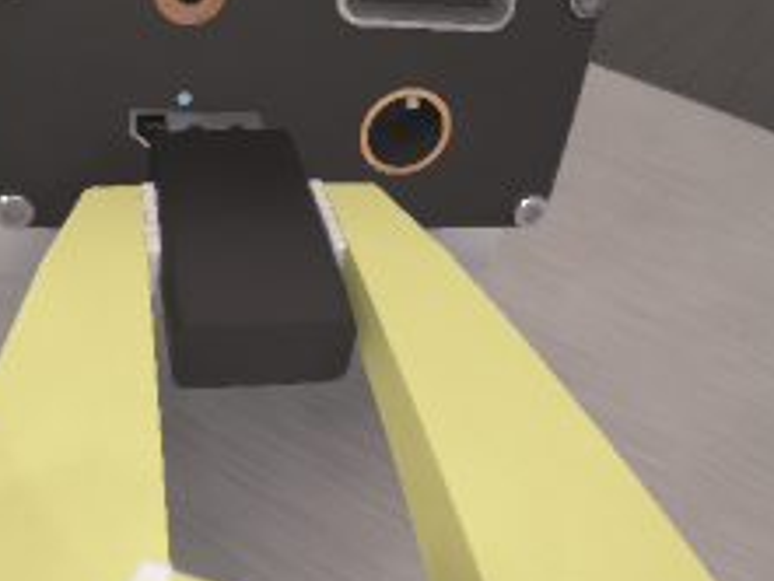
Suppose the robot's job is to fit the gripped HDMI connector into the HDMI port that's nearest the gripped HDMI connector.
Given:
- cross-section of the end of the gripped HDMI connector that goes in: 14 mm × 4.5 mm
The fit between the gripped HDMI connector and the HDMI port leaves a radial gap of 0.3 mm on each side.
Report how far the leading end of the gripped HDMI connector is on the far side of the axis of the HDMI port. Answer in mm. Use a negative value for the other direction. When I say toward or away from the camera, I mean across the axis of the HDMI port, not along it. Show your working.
Tip at (211, 125), HDMI port at (182, 129)
Gap along the axis ≈ 1.8 mm
Pushed straight in, it lands at (210, 119)
Its miss has a component of 3.8 px towards the camera
Scale that way ≈ 5.71 px/mm
Offset = 3.8 / 5.71 = 0.7 mm
Answer: -0.7
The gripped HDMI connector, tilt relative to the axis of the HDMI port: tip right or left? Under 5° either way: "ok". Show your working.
Tip at (211, 125)
30 mm back along its center line: (241, 249)
If it were straight, that would be at (238, 243)
The difference has a component of 1.9 px right
At about 8.19 px/mm, that's 1.9 / 8.19 = 0.2 mm
Its back end leans asin(0.2 / 30) = 0° that way
Answer: ok
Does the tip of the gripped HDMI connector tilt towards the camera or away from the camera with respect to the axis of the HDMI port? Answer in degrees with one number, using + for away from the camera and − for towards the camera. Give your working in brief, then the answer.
If it were straight, the gripped HDMI connector would be seen about 29° from end-on
It's seen about 31° from end-on
Its back end leans 31 - 29 = 2° away from the camera, so its tip points towards the camera
Answer: -2
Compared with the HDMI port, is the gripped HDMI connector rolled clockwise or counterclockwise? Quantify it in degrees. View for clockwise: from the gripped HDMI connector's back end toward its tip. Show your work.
Across its tip, its midline runs from (165, 125) to (256, 124)
Matched to the HDMI port, that would run from (165, 125) to (256, 125)
So it's rolled about 1° counterclockwise
Answer: counterclockwise, 1°
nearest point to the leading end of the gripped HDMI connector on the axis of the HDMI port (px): (183, 134)
